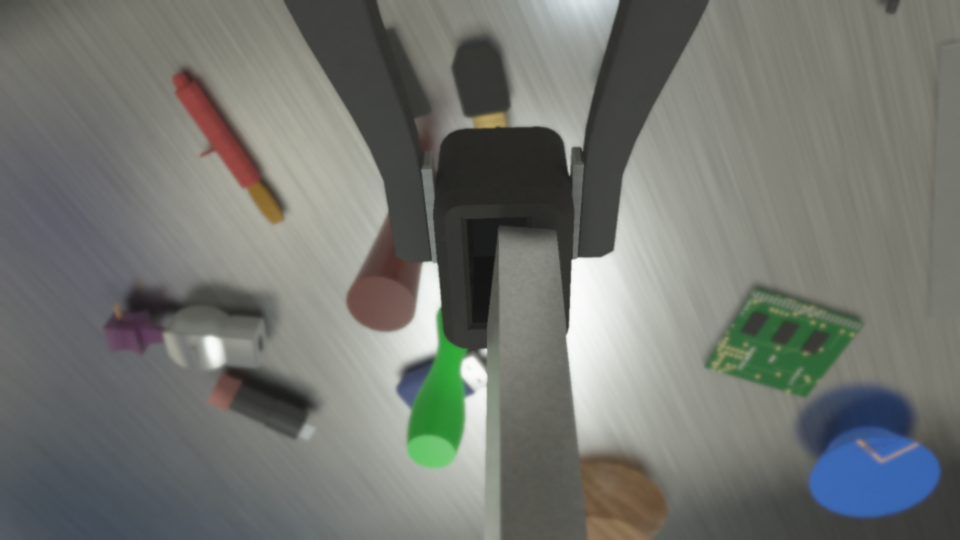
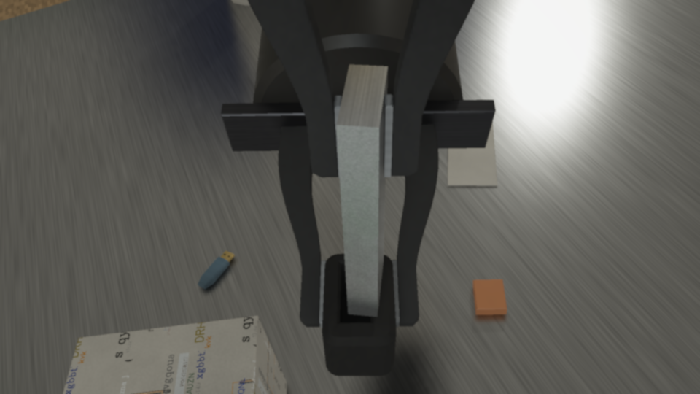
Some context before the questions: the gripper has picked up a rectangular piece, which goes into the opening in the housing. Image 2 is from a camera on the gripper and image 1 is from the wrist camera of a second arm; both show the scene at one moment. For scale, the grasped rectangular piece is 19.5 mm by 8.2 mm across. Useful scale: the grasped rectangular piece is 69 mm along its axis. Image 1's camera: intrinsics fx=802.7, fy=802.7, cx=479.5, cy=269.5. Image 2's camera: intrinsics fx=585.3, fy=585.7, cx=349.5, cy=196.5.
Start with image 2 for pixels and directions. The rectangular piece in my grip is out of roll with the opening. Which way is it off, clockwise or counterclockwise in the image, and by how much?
Clockwise, by 6.9°.
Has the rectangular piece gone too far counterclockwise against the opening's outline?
No
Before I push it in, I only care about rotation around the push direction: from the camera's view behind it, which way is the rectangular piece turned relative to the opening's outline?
Clockwise
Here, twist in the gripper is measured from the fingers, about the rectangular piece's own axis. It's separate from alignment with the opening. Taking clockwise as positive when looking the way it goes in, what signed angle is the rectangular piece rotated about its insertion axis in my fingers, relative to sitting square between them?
6.9°
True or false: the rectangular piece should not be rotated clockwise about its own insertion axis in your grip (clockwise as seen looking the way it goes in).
True
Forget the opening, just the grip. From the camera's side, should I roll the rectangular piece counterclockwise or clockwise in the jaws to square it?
counterclockwise
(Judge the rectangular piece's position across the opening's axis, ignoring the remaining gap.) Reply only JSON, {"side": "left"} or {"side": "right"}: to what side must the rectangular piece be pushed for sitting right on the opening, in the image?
{"side": "left"}
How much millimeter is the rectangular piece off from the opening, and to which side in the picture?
3 mm to the right
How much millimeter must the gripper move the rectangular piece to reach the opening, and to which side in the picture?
3 mm to the left
